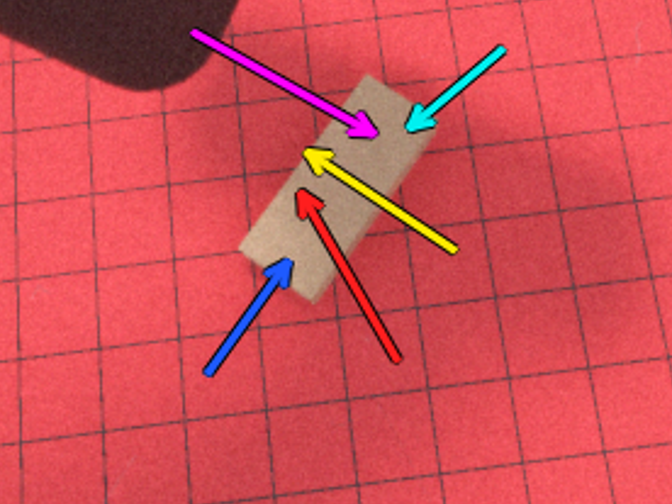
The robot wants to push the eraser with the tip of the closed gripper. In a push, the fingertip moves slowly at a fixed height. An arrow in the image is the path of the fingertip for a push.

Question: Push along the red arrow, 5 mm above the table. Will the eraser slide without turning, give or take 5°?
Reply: No

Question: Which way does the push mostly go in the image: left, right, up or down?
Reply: up

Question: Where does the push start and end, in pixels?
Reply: From [396, 359] to [301, 193]
